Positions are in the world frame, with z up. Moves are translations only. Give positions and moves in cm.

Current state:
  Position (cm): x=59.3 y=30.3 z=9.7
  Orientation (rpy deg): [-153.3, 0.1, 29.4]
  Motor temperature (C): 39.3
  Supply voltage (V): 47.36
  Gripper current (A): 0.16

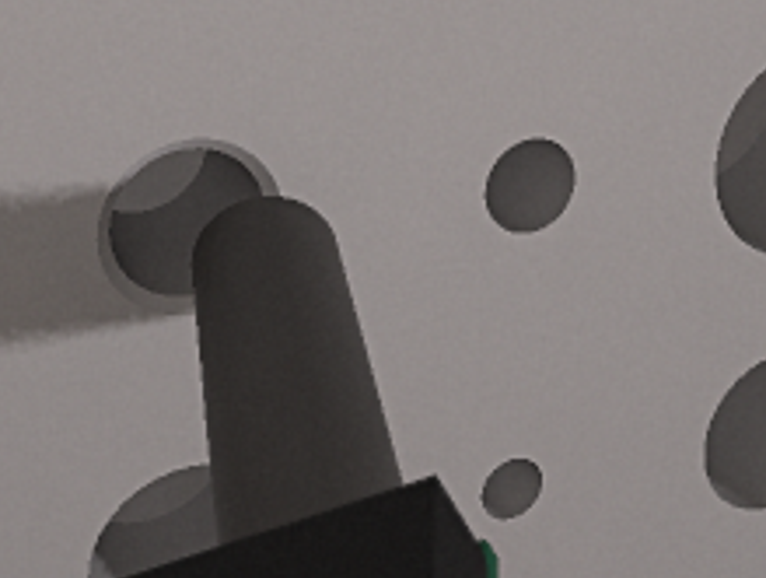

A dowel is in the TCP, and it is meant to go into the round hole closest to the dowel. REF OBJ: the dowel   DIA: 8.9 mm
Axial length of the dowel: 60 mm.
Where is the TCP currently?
x=59.3 y=30.3 z=9.7
